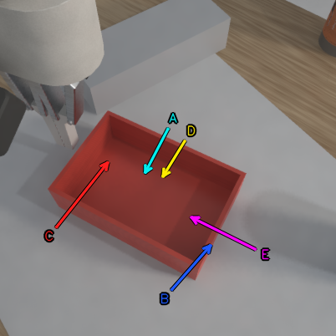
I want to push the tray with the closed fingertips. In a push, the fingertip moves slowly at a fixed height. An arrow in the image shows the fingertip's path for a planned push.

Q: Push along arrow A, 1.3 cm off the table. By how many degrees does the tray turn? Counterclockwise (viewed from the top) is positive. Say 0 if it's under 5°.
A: 10

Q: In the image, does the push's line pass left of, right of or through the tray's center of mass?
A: Left of it

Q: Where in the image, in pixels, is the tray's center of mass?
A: (149, 193)

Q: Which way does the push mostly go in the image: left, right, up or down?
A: down
